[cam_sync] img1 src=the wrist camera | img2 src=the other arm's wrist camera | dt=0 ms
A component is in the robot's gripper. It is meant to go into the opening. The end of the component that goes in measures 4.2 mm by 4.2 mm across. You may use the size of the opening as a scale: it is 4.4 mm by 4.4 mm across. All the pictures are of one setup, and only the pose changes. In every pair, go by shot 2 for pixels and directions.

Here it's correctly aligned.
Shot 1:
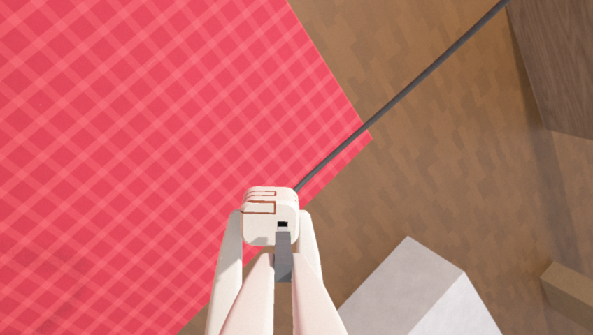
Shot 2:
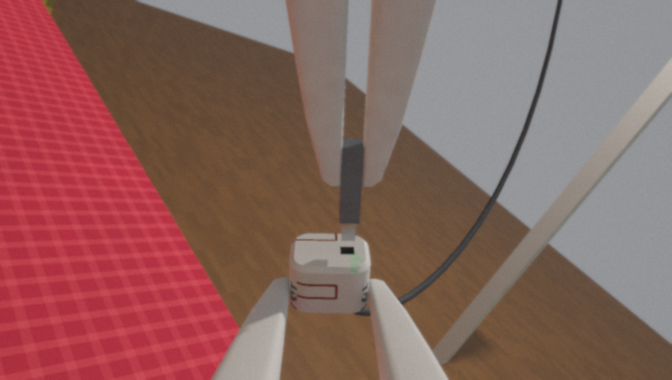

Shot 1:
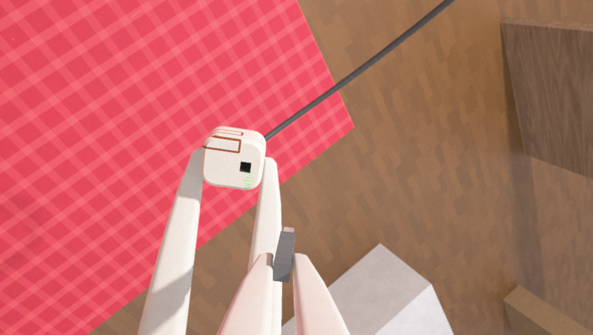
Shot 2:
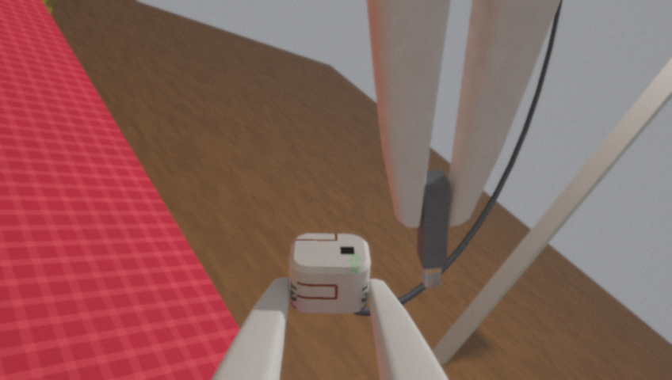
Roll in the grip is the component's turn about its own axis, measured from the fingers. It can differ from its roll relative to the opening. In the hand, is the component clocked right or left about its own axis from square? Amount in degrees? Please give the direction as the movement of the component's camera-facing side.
left, 3.7 deg
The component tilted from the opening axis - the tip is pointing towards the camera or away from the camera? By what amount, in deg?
away, 1.1 deg
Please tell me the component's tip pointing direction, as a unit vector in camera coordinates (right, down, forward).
[0.07, 0.90, 0.44]

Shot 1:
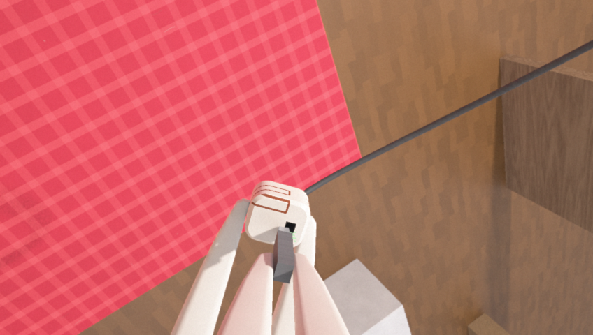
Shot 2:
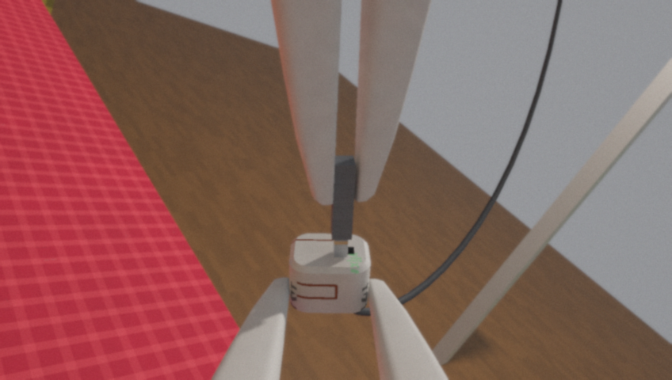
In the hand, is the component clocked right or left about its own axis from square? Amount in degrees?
left, 11.9 deg
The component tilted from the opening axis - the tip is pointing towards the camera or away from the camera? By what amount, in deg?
towards, 0.2 deg
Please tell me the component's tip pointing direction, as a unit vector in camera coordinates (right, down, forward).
[-0.03, 0.90, 0.43]
